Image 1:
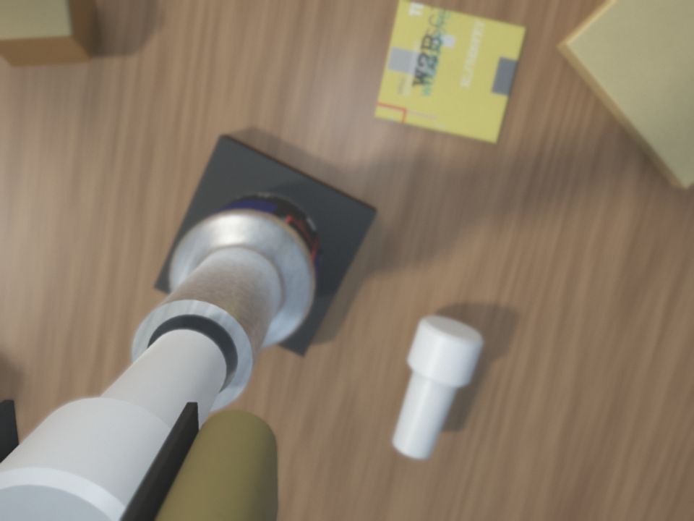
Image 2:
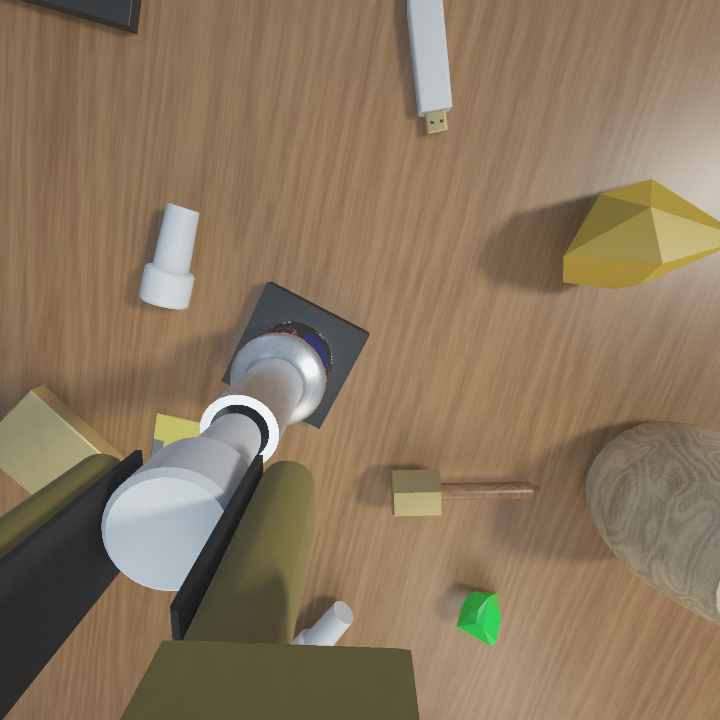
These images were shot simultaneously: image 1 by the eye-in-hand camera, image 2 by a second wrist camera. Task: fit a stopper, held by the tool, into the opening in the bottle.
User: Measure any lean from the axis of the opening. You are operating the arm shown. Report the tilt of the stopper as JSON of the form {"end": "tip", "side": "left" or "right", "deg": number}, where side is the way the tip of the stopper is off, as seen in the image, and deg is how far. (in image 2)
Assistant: {"end": "tip", "side": "left", "deg": 4}
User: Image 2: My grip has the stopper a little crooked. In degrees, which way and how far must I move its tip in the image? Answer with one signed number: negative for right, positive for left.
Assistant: -4°
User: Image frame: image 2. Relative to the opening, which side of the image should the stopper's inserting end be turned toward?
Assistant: Right
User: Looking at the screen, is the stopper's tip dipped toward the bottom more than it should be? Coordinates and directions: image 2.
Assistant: Yes
